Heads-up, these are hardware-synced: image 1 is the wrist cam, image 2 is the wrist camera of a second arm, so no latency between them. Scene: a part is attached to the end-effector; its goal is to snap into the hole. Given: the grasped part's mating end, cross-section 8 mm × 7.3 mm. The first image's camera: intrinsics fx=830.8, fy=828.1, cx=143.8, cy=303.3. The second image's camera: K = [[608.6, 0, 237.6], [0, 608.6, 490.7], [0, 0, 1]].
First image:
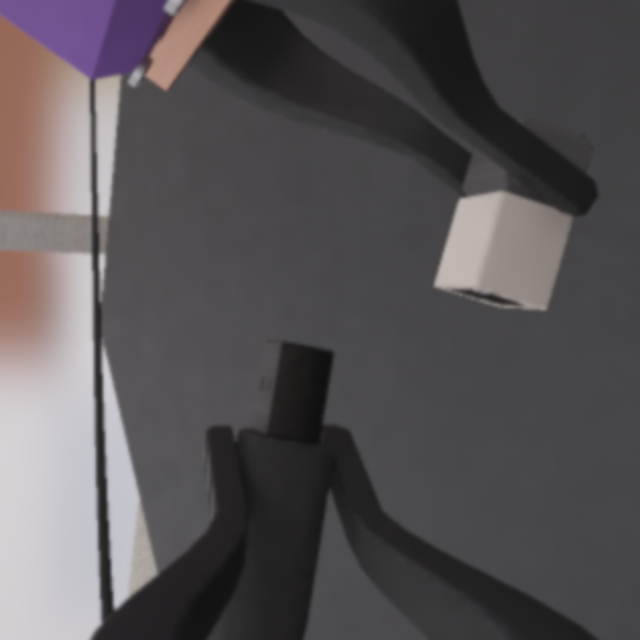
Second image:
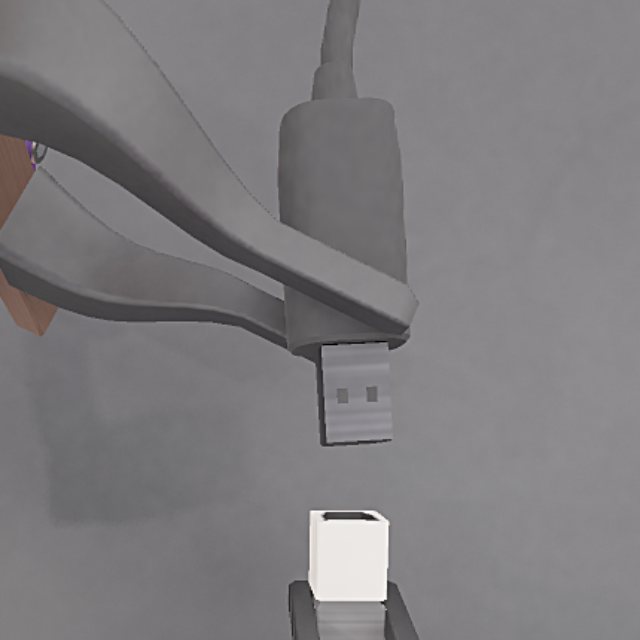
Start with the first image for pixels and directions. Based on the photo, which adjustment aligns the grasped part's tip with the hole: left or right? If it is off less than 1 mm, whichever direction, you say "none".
right

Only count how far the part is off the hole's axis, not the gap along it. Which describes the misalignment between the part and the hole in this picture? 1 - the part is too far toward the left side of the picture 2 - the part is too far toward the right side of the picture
1

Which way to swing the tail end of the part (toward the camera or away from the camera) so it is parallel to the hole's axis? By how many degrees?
1° away

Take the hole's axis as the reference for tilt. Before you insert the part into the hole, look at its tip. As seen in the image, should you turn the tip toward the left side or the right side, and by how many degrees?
The right side, 7 degrees

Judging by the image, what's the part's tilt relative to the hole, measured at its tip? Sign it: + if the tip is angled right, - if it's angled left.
-7°

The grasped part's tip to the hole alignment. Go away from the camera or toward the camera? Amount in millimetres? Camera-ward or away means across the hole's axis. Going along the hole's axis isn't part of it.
14 mm away

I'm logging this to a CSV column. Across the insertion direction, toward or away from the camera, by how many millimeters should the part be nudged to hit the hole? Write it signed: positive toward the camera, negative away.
-14

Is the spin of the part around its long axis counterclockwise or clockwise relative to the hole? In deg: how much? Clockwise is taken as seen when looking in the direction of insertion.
2° counterclockwise

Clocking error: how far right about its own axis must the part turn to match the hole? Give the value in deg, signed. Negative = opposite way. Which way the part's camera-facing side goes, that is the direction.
2

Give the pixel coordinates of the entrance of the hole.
[488, 297]

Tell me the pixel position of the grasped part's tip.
[300, 345]

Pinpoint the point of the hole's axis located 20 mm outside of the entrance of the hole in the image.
[447, 436]

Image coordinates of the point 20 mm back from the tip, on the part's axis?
[275, 499]

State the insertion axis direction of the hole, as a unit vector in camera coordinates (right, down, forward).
[0.28, -0.96, 0.01]

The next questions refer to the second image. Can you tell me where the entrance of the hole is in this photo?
[347, 516]

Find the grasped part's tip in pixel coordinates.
[352, 444]

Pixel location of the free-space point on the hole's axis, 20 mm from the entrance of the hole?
[350, 397]

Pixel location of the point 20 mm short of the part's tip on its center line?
[344, 283]

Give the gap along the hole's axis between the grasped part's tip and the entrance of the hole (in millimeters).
14

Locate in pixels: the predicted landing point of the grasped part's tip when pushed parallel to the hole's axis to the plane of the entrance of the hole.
[350, 551]

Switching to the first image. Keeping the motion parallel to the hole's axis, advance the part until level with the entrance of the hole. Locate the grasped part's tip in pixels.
[330, 242]
